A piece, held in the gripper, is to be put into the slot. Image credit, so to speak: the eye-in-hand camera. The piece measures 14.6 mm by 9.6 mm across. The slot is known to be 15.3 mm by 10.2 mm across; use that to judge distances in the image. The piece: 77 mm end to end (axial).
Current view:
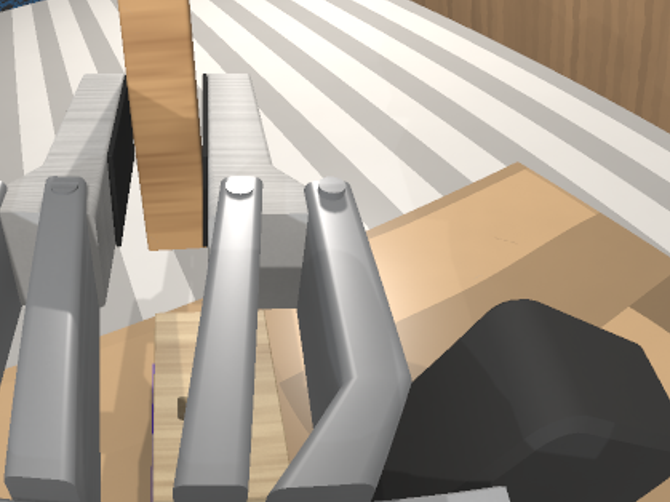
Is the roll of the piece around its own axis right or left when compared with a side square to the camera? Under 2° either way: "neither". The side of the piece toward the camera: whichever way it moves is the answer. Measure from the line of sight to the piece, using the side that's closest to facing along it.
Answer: left

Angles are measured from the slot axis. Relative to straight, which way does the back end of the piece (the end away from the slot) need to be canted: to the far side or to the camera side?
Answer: Camera side

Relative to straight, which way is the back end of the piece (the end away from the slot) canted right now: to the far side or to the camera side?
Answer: Far side

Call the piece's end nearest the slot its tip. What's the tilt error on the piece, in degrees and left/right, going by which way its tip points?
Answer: 4° right

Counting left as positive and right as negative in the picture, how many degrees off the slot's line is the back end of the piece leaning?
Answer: 4°

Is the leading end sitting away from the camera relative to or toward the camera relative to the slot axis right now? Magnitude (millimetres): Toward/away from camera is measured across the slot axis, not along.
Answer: toward, 10 mm

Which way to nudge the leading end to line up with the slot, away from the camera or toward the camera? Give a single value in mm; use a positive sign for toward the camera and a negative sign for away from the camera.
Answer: -10

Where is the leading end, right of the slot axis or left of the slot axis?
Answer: left

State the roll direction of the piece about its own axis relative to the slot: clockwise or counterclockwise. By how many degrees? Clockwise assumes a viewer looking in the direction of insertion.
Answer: clockwise, 3°
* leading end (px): (179, 239)
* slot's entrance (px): (200, 407)
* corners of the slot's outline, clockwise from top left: (177, 396), (223, 395), (225, 418), (177, 420)
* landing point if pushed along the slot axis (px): (184, 432)
